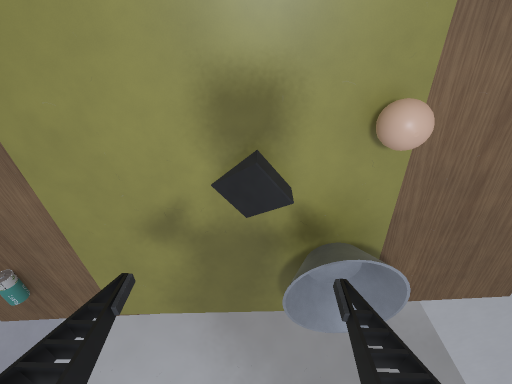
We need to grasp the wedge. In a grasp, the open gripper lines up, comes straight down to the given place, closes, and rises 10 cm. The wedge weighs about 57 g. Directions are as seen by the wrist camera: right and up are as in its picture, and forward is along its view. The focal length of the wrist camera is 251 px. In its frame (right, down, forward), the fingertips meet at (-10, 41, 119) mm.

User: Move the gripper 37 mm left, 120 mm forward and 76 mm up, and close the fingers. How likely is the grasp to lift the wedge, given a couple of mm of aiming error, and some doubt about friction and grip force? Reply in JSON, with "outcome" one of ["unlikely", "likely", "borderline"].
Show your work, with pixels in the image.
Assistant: Open fingertips: (157, 154) and (255, 156)
Their height above the table: 17 mm
Way in: a finger hits the wedge at (256, 162).
Answer: {"outcome": "unlikely"}

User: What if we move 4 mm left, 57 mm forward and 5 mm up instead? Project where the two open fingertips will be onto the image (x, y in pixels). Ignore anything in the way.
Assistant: (167, 242) and (302, 246)

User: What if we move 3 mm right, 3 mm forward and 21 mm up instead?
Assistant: (143, 232) and (337, 237)

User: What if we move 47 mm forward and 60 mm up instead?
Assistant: (169, 161) and (311, 165)

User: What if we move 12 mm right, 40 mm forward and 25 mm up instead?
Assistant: (183, 216) and (332, 220)
